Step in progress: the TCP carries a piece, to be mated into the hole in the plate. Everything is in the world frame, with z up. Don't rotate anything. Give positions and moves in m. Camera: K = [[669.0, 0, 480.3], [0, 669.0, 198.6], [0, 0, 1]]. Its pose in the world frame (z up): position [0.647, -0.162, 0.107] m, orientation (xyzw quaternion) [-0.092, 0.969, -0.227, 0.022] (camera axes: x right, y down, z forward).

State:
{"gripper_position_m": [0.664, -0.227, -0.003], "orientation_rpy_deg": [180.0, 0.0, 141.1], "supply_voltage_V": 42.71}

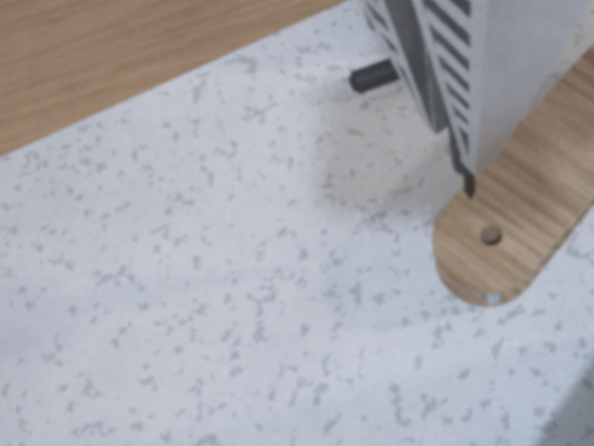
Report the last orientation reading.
[180.0, 0.0, 141.1]
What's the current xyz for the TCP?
[0.664, -0.227, -0.003]
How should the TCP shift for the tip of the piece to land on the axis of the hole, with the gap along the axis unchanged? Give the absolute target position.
[0.658, -0.222, -0.003]
